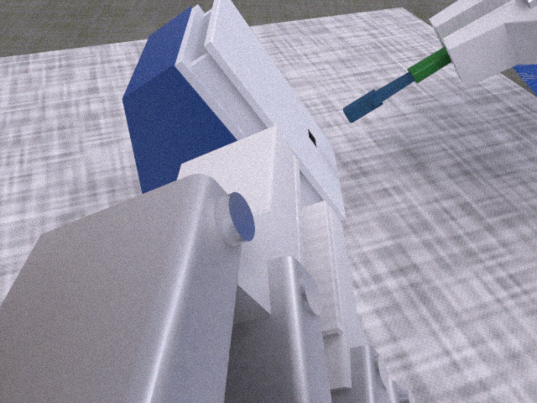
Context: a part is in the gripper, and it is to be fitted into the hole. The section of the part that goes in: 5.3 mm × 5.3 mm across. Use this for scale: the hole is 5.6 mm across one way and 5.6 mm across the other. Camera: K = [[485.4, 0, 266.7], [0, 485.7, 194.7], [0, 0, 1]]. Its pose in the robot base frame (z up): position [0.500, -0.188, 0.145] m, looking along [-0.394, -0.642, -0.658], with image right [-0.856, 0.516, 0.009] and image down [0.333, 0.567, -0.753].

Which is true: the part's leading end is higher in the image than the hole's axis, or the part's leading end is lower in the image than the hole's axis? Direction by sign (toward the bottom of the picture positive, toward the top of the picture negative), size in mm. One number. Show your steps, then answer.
Tip at x=346, y=116, hole at x=312, y=138
Gap along the axis ≈ 15.8 mm
Pushed straight in, it lands at x=310, y=135
Its miss has a component of 3.4 px toward the top of the picture
Scale that way ≈ 2.54 px/mm
Offset = 3.4 / 2.54 = 1.3 mm
Final answer: -1.3
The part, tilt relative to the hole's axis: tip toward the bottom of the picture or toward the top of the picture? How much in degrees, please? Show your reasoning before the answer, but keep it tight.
Tip at x=346, y=116
30 mm back along its center line: x=418, y=72
If it were straight, that would be at x=420, y=76
The difference has a component of 5.1 px toward the top of the picture
At about 2.77 px/mm, that's 5.1 / 2.77 = 1.8 mm
Its rear end leans asin(1.8 / 30) = 3° that way, so its tip points toward the bottom of the picture
Final answer: 3° down
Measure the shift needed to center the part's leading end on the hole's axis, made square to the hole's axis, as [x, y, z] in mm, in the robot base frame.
[-0.7, 0.5, -1.3]
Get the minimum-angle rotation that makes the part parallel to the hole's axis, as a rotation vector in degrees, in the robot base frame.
[-3, 2, -5]
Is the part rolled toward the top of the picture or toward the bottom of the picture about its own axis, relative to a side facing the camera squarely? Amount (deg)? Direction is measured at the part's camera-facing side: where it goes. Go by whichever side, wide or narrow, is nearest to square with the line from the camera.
Can't tell exactly from this view: somewhere between 7° down and 41° down. I'd look again from closer, or from another side.
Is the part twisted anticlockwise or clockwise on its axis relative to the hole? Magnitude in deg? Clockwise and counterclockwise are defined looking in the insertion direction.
Hard to tell from this view: probably between 39° clockwise and 5° clockwise. A closer look or another angle would help.
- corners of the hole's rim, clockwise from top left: x=308, y=129, x=315, y=139, x=316, y=147, x=309, y=137
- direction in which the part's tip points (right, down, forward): [-0.83, 0.49, 0.28]
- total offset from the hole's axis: 1.6 mm
